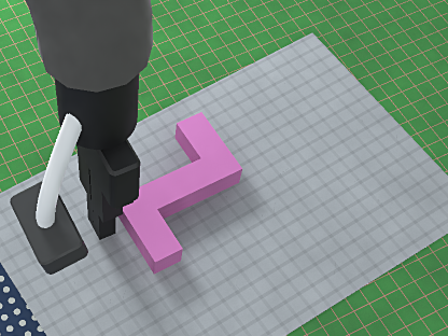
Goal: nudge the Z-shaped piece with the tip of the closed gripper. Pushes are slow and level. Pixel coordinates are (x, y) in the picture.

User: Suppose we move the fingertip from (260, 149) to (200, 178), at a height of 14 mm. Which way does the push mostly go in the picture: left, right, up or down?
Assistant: left

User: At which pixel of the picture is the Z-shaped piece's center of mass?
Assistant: (178, 190)

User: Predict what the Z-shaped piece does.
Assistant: It slides along with almost no turn.
